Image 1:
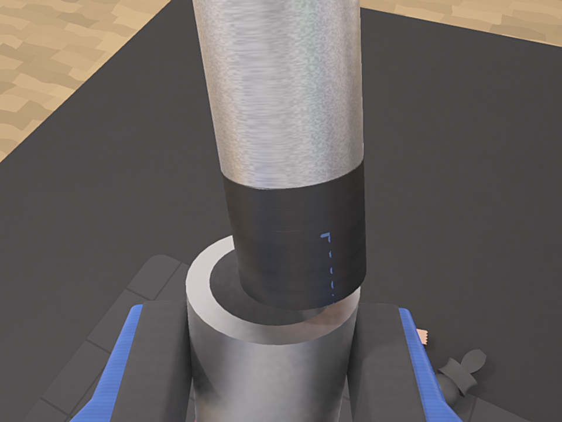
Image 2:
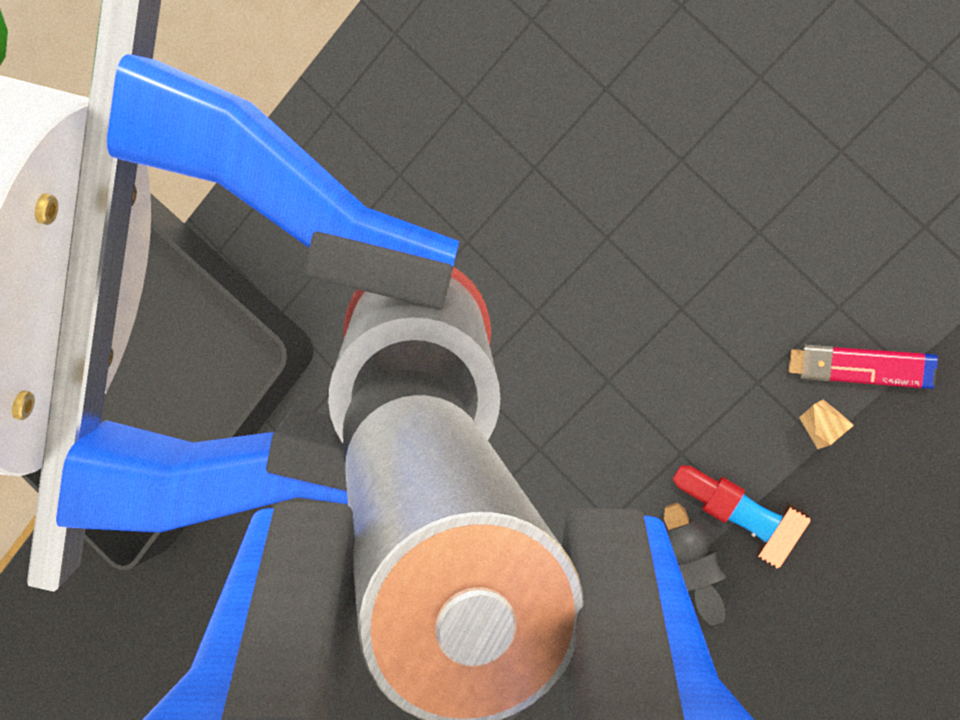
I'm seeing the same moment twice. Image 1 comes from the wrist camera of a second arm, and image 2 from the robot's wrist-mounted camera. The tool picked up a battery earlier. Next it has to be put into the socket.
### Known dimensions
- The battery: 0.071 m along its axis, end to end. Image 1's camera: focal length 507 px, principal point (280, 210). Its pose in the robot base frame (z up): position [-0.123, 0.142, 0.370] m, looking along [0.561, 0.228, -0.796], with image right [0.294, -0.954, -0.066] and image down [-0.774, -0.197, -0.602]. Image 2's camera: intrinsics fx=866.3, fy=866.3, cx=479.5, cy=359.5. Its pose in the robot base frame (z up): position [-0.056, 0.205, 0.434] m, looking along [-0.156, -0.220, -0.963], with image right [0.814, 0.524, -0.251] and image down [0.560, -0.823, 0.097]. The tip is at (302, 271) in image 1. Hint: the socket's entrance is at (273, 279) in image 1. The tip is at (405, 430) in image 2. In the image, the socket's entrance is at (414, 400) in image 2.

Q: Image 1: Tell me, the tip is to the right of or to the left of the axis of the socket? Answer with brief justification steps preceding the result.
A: Tip at (302, 271), socket at (273, 279)
Gap along the axis ≈ 2.4 mm
Pushed straight in, it lands at (301, 282)
Its miss has a component of 28.2 px to the right
Scale that way ≈ 5.93 px/mm
Offset = 28.2 / 5.93 = 4.8 mm
Final answer: right
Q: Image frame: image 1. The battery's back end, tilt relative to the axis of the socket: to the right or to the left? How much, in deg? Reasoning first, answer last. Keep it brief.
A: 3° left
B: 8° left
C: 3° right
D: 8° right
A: Tip at (302, 271)
30 mm back along its center line: (285, 92)
If it were straight, that would be at (317, 97)
The difference has a component of 32.7 px to the left
At about 7.35 px/mm, that's 32.7 / 7.35 = 4.4 mm
Its back end leans asin(4.4 / 30) = 8° that way, so its tip points to the right
Final answer: B
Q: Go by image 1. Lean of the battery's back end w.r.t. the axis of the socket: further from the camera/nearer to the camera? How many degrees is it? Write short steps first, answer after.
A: If it were straight, the battery would be seen about 51° from end-on
It's seen about 55° from end-on
Its back end leans 55 - 51 = 4° further from the camera, so its tip points nearer to the camera
Final answer: further, 4°
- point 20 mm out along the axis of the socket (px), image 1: (278, 175)
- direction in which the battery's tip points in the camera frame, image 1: [0.10, 0.88, 0.47]
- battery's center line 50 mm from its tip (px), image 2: (445, 541)
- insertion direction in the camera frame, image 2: [-0.06, -0.29, 0.95]
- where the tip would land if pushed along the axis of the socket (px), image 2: (405, 425)
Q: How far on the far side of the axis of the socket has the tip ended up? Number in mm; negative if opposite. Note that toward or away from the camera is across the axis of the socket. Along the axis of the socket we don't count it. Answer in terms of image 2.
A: 4.6
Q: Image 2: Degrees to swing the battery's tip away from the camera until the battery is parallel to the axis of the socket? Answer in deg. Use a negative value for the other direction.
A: -7
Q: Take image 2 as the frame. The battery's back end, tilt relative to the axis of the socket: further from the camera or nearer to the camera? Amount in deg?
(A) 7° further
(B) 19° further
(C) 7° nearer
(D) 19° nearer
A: C
